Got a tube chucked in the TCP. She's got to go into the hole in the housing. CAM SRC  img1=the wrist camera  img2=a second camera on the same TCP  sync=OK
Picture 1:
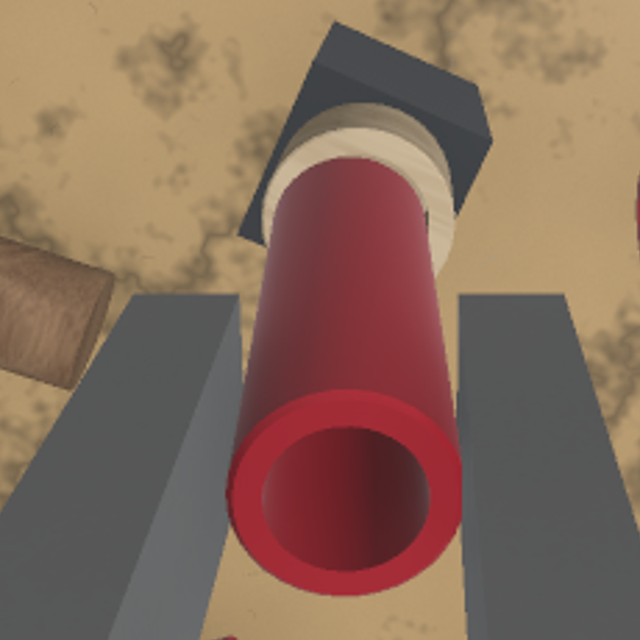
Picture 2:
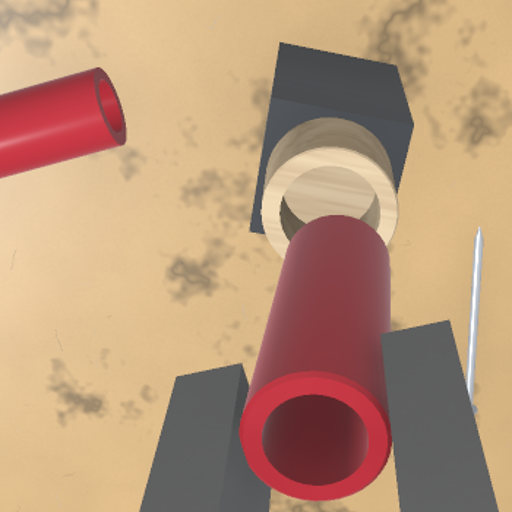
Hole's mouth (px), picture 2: (330, 214)
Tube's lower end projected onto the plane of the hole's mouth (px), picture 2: (335, 231)
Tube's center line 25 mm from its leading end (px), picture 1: (348, 305)
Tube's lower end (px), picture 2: (337, 265)
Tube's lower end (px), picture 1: (349, 229)
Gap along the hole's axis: 17.2 mm
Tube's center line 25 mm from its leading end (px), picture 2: (330, 317)
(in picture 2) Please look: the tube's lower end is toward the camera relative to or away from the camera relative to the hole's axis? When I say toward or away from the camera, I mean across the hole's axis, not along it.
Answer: Away
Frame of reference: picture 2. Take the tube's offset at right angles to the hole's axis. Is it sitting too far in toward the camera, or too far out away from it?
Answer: Too far out away from it
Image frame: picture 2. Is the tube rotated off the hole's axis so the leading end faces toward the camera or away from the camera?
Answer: Away
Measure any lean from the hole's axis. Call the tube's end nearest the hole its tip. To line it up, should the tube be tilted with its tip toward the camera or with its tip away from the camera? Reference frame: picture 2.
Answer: Tilt it 4° with its tip toward the camera.
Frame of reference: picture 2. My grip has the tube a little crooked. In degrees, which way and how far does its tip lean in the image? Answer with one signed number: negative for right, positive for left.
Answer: -4°
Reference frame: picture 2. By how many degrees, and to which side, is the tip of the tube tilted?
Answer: 4° to the right
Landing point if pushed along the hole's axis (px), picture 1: (355, 197)
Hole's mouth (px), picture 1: (357, 223)
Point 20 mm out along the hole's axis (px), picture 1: (351, 263)
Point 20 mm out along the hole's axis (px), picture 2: (331, 253)
